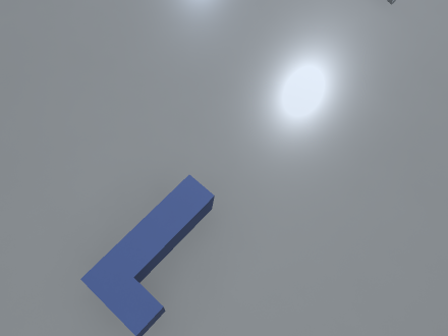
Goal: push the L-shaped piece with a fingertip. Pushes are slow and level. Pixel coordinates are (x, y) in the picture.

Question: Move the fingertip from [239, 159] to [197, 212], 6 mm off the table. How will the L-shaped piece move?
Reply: It slides along with almost no turn.
